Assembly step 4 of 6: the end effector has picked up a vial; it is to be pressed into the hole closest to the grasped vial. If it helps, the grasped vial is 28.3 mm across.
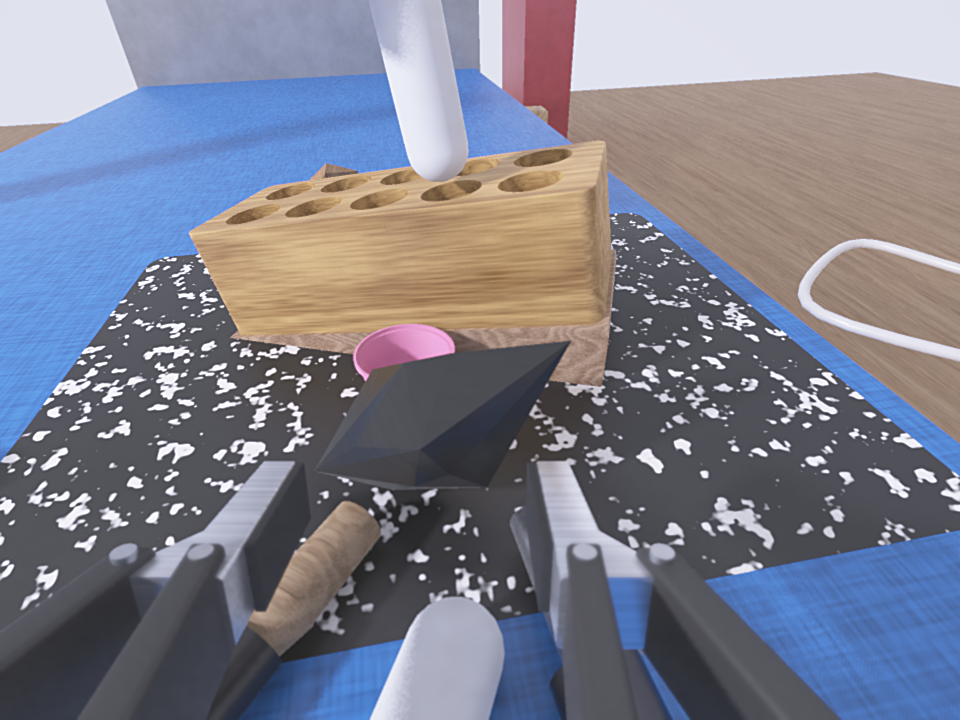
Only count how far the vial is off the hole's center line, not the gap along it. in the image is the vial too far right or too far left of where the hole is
too far left
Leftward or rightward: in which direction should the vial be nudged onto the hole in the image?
Rightward
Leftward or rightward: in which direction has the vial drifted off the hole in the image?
Leftward
